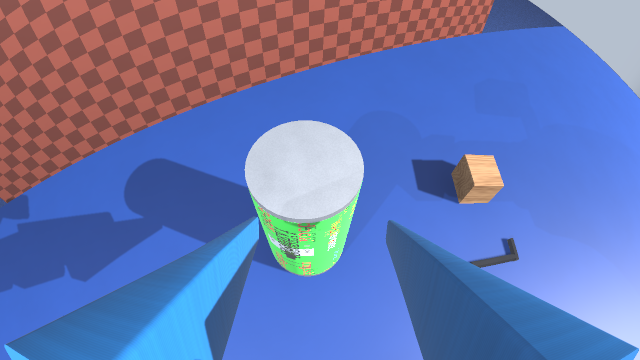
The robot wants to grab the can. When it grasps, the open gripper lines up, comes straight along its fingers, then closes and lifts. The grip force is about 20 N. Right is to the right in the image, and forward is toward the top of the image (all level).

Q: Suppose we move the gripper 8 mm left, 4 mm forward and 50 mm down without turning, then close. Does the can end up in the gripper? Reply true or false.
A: false
